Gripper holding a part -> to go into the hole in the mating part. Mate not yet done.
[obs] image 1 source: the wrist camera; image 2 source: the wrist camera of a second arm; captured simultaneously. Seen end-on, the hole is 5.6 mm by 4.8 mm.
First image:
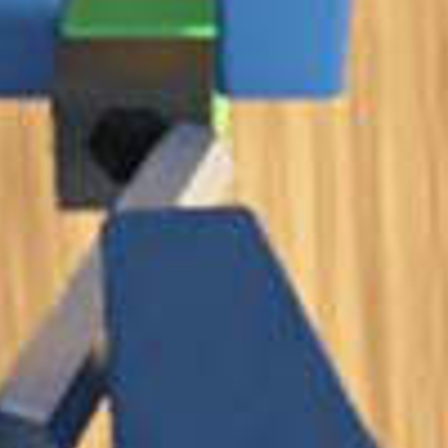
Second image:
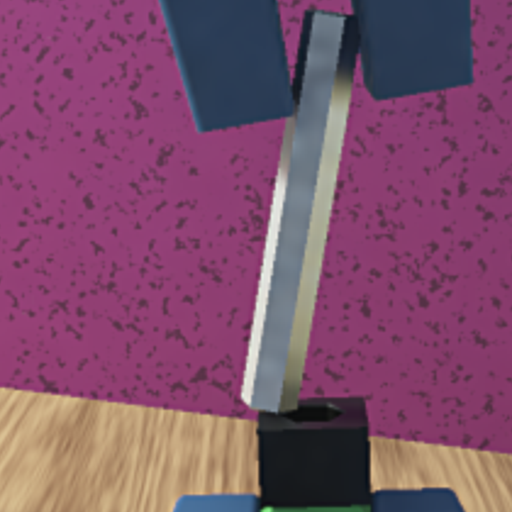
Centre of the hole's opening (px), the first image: (131, 146)
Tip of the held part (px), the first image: (196, 157)
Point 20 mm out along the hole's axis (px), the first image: (105, 301)
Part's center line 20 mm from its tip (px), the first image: (101, 311)
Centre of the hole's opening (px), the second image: (312, 412)
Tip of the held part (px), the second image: (268, 406)
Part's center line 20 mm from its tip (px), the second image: (305, 181)
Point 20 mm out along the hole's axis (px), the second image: (303, 184)
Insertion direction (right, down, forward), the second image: [0.05, 0.98, 0.20]
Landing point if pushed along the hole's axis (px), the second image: (268, 412)
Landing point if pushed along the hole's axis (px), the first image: (196, 153)
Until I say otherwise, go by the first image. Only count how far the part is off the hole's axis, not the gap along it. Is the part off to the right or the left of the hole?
It's off to the right.
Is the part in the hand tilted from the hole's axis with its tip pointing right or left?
Right
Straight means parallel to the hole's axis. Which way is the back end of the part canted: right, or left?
It's canted left.
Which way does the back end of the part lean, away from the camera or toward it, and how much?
Away from the camera, 2 degrees.
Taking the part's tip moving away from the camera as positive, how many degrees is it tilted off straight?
-2°
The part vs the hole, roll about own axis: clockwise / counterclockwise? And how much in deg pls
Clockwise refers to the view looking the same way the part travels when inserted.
11 degrees clockwise
